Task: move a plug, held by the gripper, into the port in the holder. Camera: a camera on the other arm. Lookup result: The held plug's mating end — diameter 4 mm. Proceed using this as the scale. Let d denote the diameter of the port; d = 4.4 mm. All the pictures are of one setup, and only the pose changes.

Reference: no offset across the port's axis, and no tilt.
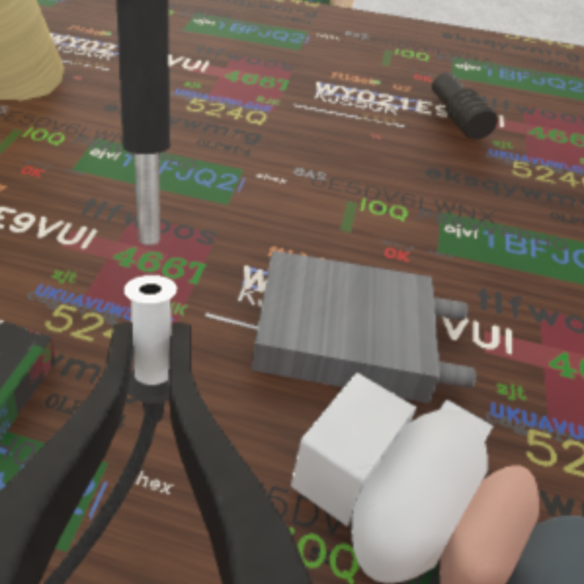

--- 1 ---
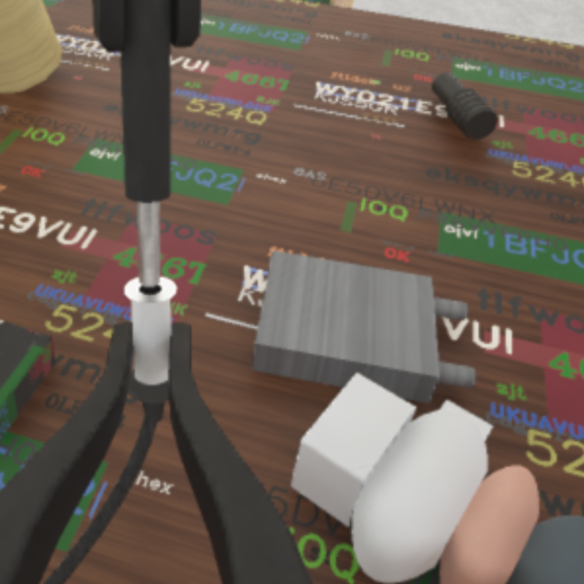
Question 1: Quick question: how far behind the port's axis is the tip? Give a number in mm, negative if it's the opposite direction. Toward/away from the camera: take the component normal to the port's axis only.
0.0

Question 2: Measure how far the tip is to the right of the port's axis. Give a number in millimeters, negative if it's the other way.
-0.1

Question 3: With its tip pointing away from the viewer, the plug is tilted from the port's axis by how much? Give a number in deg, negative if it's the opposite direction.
0
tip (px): (149, 283)

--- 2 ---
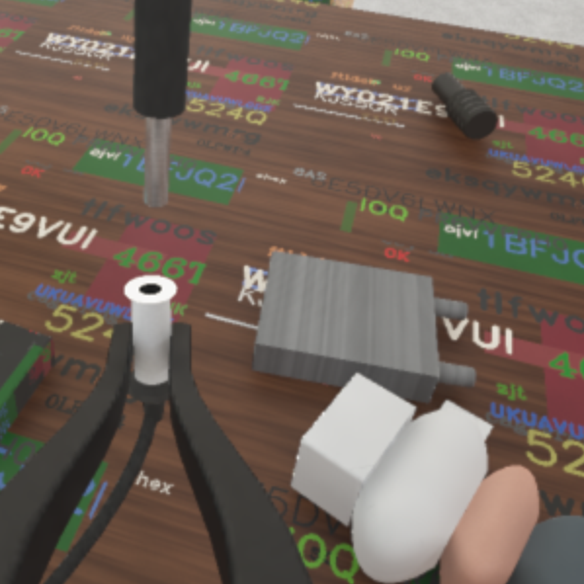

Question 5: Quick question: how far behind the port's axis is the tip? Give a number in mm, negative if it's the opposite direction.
-4.9

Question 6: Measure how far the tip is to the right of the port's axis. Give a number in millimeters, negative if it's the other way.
1.3

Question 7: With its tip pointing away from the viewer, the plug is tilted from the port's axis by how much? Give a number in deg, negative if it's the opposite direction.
11
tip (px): (155, 203)

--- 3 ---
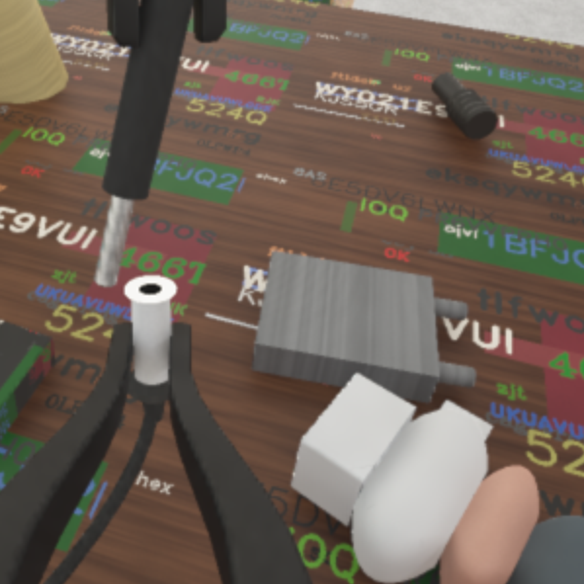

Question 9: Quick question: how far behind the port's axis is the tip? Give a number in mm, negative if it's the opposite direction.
-2.6

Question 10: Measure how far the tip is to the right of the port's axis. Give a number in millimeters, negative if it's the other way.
-8.2

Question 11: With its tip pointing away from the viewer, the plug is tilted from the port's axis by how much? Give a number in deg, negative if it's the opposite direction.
-3
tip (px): (104, 283)

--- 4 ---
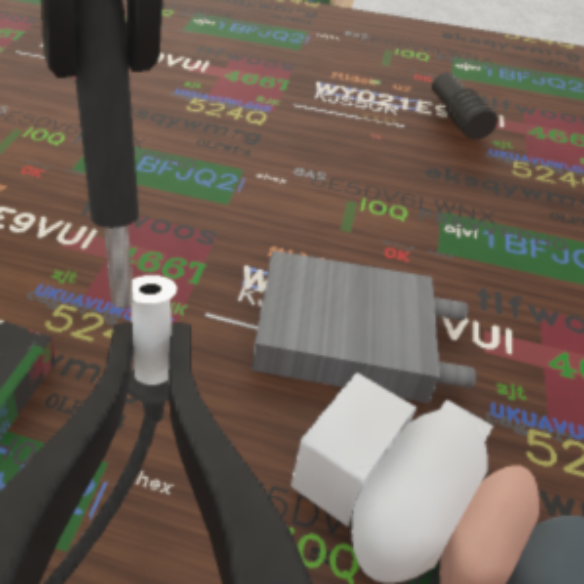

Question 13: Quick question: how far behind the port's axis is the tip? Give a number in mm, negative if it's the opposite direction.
-5.0

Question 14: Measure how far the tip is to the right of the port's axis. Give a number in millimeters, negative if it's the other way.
-5.1

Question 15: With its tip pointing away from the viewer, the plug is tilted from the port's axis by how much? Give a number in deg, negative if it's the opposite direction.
4
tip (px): (122, 303)
